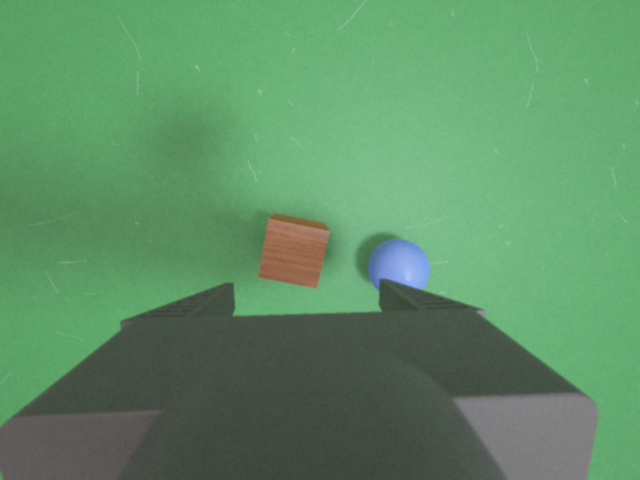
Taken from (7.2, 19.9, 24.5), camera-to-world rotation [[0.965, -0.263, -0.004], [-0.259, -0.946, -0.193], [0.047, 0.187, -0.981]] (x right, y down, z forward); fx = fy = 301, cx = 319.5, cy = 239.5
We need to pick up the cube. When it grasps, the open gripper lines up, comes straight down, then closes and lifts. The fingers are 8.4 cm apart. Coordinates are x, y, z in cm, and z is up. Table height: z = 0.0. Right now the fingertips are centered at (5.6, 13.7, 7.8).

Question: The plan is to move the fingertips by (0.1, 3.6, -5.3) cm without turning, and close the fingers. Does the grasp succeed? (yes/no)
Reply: yes

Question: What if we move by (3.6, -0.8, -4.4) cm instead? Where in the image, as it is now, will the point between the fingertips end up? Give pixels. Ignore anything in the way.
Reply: (357, 269)

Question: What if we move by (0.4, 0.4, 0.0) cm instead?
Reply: (311, 286)
